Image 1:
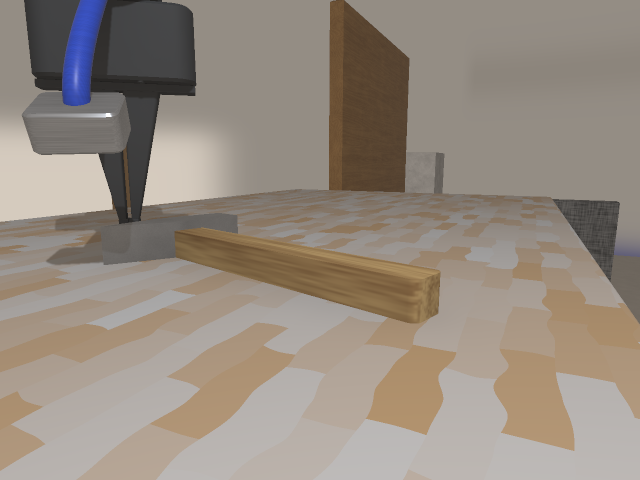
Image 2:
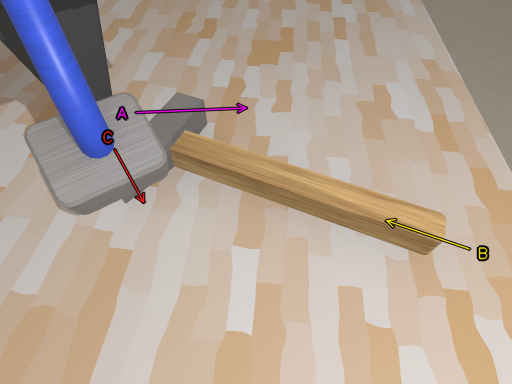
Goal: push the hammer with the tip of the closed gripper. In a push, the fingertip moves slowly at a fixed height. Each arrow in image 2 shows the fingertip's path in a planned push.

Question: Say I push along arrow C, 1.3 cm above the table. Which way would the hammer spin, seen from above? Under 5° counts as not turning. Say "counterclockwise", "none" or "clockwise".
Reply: counterclockwise
